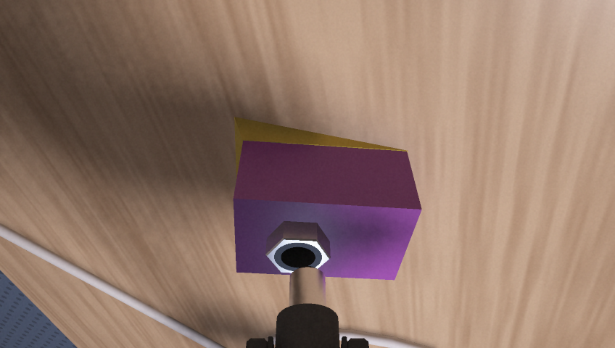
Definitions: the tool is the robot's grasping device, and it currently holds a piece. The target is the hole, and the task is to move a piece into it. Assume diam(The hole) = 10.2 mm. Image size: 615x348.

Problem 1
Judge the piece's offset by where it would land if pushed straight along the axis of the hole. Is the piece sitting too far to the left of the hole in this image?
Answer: No
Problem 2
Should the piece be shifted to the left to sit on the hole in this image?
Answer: Yes
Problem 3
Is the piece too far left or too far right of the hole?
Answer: right
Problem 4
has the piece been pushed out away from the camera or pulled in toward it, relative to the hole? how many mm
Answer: pulled in toward the camera, 2.9 mm
